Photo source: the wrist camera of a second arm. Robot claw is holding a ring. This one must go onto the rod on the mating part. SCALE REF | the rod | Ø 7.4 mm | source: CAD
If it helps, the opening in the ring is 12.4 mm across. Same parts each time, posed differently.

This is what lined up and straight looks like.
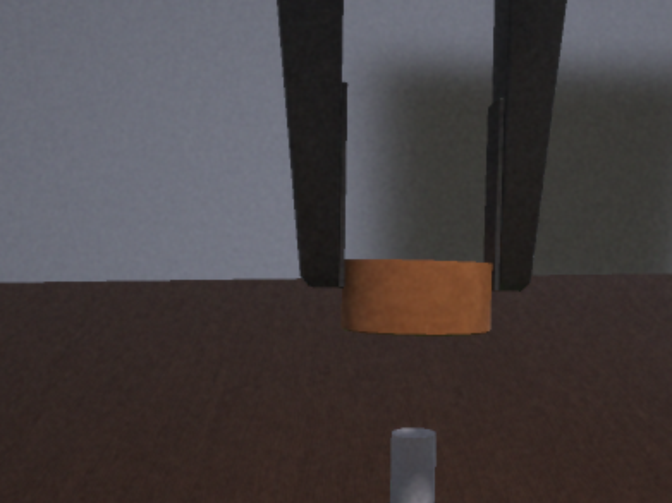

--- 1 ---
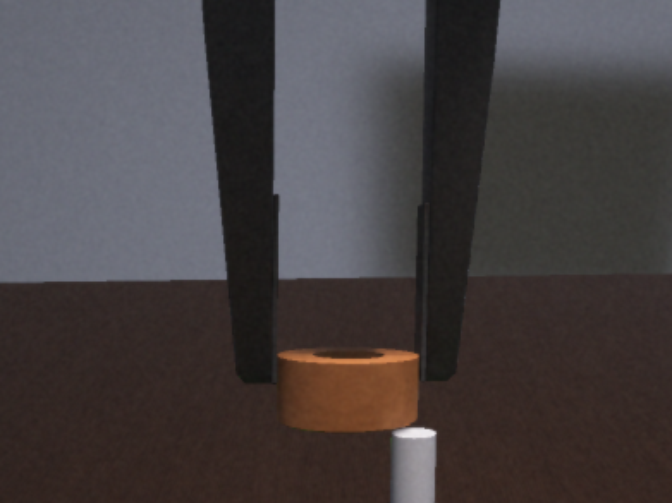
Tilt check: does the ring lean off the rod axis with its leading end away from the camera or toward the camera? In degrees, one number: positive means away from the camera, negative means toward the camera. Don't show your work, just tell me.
0
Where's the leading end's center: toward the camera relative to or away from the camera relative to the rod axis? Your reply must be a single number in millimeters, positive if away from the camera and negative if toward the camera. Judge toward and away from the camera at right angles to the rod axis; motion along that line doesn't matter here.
7.8
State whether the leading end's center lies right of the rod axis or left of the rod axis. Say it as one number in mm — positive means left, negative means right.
11.1
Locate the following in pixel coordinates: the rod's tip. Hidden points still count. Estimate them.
(413, 432)
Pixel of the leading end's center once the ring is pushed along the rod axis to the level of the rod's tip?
(348, 422)

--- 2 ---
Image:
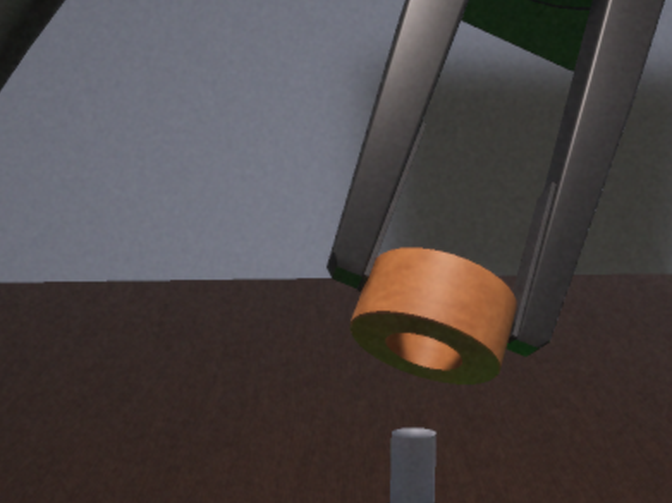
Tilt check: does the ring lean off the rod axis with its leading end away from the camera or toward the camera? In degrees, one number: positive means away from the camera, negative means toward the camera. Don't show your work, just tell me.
-28
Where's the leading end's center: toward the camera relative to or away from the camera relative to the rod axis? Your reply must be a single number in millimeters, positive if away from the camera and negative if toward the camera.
-6.5
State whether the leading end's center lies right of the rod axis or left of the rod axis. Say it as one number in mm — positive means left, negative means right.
-1.3
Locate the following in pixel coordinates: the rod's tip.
(413, 432)
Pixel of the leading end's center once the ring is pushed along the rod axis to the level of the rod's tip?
(421, 442)

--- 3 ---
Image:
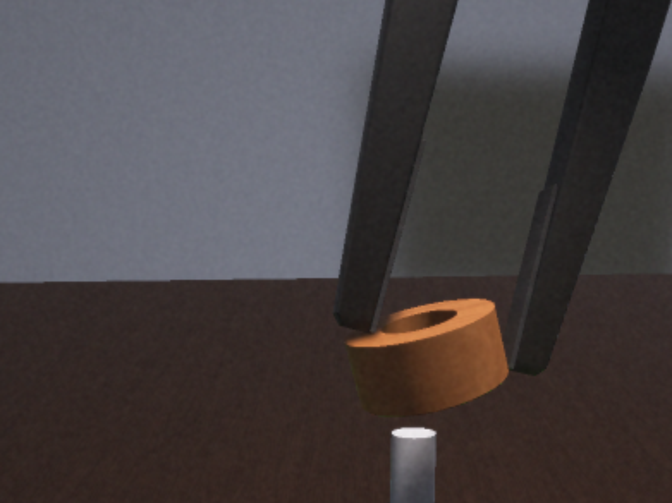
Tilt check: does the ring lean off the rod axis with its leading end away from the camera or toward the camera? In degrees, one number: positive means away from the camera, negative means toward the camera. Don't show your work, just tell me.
9
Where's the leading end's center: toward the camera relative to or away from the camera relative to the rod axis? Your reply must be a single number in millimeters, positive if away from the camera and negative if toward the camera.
-2.5
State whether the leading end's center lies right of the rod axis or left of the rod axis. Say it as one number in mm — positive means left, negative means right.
-3.3
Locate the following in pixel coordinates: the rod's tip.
(413, 432)
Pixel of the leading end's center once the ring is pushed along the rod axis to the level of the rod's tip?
(433, 436)

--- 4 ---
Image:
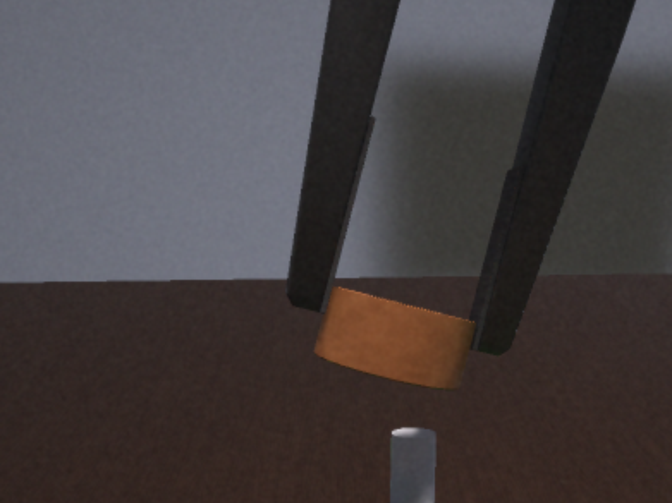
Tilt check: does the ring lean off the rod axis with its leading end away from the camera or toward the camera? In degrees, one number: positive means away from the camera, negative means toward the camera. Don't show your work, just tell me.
-2
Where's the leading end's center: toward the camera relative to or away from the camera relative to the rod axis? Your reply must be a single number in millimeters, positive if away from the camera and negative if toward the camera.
-0.9
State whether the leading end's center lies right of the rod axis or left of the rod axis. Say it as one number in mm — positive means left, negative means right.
4.6
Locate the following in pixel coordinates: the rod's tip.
(413, 432)
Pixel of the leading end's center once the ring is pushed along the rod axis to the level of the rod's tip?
(385, 433)

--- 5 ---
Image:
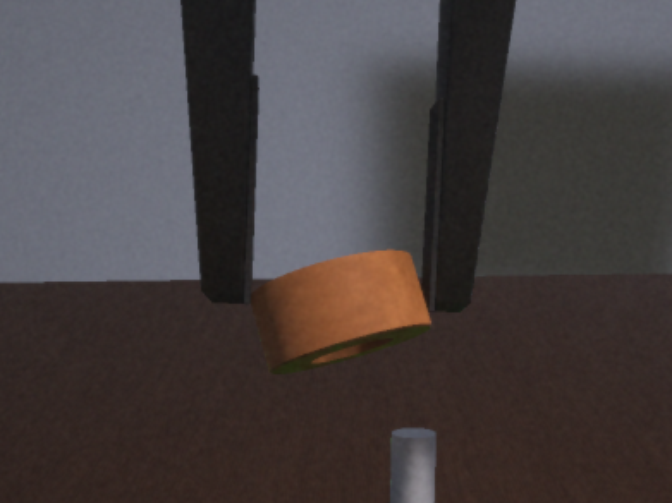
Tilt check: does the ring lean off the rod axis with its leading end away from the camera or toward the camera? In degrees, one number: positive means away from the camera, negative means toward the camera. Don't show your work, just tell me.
-12
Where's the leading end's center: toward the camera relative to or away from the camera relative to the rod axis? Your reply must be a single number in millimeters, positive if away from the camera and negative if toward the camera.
-11.2
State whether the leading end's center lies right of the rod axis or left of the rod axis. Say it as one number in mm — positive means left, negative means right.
9.6
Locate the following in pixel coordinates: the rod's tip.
(413, 432)
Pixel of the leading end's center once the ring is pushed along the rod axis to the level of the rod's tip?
(351, 450)

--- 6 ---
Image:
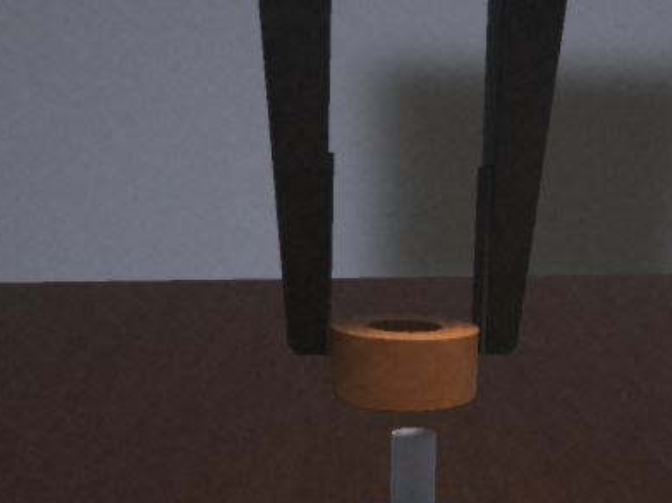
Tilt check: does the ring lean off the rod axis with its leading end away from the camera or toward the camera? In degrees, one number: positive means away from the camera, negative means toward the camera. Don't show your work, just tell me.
5
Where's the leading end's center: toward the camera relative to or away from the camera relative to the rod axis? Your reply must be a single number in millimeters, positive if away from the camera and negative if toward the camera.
1.0
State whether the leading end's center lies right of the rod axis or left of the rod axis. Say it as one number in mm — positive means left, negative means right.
2.0
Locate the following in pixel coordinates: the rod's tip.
(413, 432)
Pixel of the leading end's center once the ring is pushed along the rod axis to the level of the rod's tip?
(401, 431)

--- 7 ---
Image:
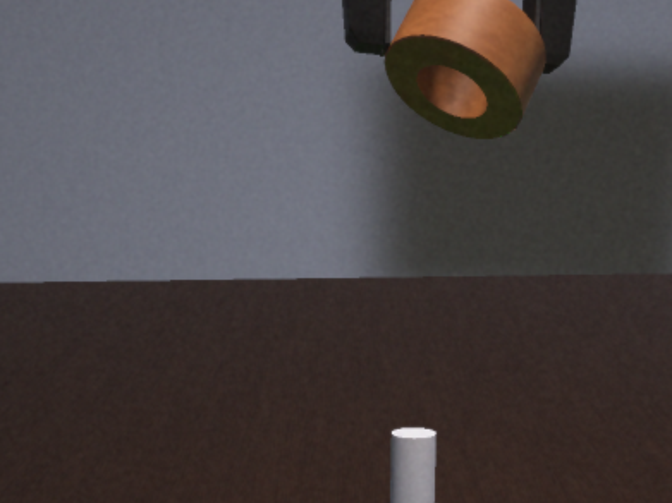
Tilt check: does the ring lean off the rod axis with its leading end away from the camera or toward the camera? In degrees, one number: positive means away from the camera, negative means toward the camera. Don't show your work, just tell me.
-19
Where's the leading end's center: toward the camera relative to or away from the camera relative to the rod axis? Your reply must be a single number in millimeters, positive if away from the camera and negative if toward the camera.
1.6
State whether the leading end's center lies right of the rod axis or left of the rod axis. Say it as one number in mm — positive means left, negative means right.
-4.9
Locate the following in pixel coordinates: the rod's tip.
(413, 432)
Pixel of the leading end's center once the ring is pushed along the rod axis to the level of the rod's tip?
(443, 431)
